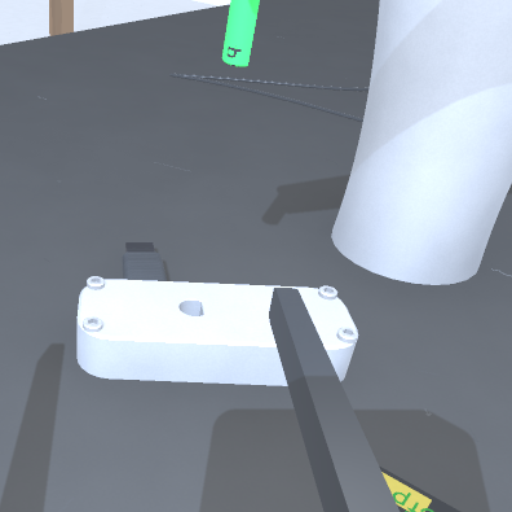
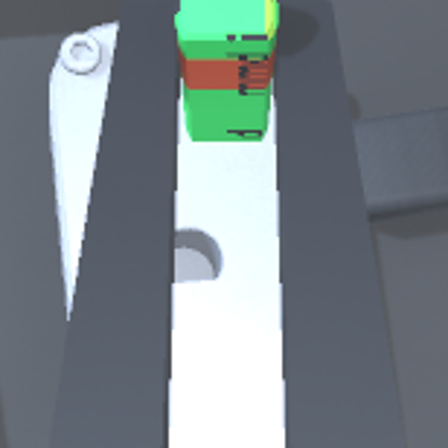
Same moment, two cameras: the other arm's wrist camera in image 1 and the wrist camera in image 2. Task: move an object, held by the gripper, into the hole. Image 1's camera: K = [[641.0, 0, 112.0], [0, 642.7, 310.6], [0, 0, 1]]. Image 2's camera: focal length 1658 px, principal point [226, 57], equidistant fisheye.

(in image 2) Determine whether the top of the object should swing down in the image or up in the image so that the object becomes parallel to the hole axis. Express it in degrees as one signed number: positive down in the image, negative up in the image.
-1

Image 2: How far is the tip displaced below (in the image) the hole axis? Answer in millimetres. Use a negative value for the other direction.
3

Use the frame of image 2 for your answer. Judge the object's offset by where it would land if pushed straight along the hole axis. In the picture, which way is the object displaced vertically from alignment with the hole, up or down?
Down

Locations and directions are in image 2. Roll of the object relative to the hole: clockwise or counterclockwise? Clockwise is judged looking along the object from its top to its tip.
clockwise

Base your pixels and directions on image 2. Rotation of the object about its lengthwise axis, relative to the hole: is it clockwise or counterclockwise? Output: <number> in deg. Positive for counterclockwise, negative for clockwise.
-7

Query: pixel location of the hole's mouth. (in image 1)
[193, 307]

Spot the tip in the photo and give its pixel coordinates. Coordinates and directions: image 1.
[238, 61]

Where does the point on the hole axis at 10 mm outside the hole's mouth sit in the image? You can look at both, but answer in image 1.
[197, 282]

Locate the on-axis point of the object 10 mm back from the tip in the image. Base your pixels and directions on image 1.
[244, 22]

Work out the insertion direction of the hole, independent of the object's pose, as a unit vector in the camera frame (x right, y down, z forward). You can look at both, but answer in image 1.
[-0.04, 0.81, 0.58]

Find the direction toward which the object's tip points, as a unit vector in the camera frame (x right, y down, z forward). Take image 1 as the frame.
[-0.04, 0.75, 0.66]

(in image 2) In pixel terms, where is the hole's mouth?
[189, 260]

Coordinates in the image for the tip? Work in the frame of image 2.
[226, 119]

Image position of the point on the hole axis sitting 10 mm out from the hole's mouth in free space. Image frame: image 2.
[195, 245]

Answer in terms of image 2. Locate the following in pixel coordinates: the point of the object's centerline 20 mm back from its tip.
[226, 59]

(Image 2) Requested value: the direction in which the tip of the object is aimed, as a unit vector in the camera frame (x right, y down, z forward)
[0.00, 0.31, 0.95]

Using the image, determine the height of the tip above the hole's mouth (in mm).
82

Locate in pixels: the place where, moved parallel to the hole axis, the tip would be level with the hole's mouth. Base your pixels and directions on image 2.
[173, 276]

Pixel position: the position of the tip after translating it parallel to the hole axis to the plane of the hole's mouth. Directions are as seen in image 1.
[201, 312]

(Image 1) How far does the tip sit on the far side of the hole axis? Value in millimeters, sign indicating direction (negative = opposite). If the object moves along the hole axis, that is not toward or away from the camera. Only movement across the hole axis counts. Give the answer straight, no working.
-2

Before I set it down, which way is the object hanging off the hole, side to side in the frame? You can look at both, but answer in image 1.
Right

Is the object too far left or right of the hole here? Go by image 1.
right
